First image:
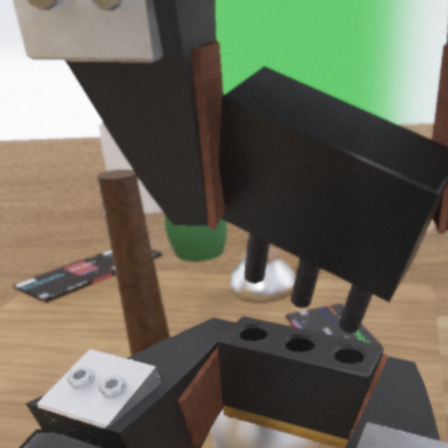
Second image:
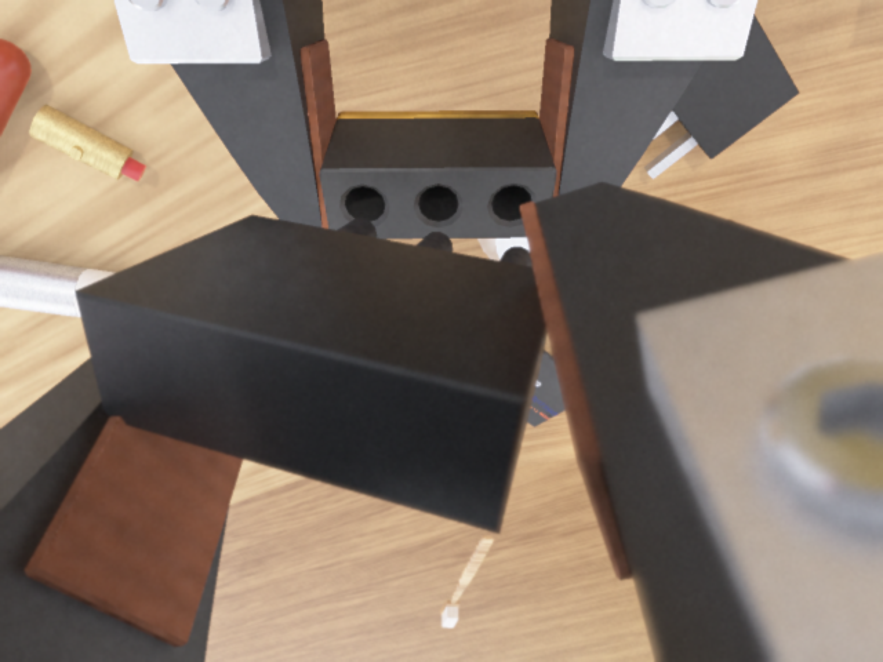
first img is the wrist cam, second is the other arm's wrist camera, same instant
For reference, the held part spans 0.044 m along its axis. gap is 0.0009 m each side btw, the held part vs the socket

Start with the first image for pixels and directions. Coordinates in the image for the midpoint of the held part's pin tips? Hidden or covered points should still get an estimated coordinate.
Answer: [301, 300]
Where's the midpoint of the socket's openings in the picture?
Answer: [299, 342]
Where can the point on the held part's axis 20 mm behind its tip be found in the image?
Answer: [317, 233]
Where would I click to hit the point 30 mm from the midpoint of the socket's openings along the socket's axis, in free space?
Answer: [300, 217]
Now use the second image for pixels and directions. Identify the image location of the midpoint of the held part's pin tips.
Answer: [437, 247]
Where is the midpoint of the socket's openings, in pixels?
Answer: [438, 206]
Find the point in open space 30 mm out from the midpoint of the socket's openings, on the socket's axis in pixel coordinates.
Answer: [439, 335]
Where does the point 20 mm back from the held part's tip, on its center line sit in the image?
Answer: [389, 298]
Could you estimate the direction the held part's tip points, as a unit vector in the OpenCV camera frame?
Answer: [0.28, -0.43, 0.86]
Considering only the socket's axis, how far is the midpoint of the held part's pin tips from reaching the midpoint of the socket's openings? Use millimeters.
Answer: 11.1 mm
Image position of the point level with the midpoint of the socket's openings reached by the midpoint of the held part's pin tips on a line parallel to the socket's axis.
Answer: [437, 207]
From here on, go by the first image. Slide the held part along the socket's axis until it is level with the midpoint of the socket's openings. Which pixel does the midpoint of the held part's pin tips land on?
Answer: [300, 342]
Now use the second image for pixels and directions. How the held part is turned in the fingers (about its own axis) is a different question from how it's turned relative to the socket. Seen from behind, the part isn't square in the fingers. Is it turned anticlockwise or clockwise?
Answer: clockwise
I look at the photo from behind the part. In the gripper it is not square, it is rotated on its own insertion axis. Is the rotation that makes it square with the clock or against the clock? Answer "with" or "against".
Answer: against
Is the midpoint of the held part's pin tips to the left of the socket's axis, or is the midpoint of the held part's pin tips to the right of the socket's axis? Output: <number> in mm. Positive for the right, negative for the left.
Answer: -0.2
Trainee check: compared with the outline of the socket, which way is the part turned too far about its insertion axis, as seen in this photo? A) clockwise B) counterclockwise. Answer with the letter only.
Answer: A
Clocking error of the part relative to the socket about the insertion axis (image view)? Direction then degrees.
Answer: CW 3 deg
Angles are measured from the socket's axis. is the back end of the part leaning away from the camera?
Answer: no
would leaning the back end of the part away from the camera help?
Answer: yes
